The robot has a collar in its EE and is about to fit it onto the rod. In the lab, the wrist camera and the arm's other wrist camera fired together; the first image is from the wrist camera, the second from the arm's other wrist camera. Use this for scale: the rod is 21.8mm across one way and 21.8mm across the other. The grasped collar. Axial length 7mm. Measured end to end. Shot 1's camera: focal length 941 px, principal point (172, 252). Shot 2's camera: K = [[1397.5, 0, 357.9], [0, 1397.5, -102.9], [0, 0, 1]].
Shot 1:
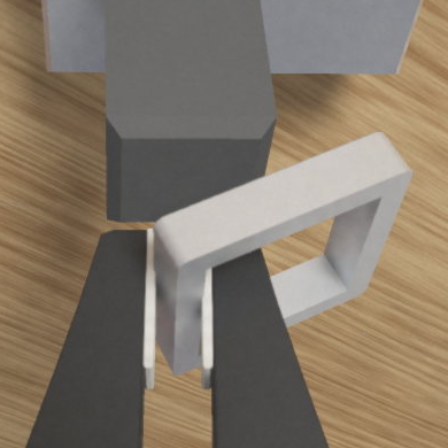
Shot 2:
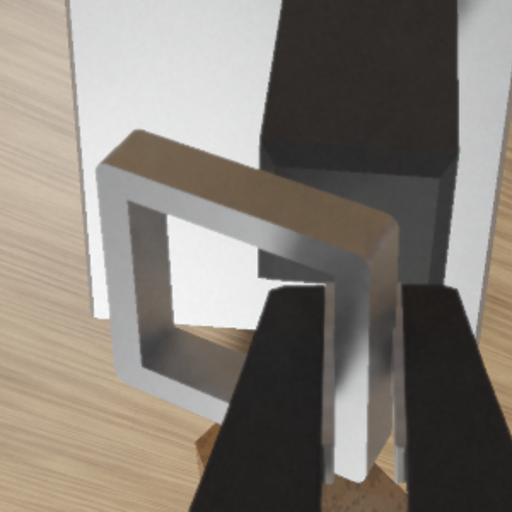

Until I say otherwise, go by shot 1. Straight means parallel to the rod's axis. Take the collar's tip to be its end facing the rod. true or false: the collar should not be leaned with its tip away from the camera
false

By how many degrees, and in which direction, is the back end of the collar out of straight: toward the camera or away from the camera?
7°, away from the camera
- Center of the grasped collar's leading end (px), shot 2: (263, 282)

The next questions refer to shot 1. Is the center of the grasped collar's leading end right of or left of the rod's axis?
Right

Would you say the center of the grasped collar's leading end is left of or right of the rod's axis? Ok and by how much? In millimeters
Right, 8.9 mm

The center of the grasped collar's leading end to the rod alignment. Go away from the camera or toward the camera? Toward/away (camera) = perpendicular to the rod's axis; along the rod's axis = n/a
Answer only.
Toward
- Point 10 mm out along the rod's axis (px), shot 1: (191, 243)
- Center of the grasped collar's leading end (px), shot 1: (259, 241)

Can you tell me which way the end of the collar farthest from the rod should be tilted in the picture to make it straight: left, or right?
Left

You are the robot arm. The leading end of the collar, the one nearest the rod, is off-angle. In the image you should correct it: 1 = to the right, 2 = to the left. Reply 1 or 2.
1
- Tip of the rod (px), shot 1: (187, 182)
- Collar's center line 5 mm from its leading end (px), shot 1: (278, 271)
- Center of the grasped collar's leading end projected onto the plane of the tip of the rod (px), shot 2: (272, 219)
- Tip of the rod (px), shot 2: (353, 231)
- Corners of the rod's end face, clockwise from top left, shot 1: (121, 138), (261, 138), (245, 222), (120, 222)
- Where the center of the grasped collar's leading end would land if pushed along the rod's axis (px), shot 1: (253, 186)
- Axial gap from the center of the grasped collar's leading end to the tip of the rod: 9.1 mm
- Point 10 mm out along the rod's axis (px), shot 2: (348, 301)
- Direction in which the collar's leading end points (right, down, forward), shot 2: [0.44, -0.42, 0.79]

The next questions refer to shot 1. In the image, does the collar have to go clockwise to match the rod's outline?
Yes.

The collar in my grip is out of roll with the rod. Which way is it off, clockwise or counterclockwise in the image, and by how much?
Counterclockwise, by 3°.
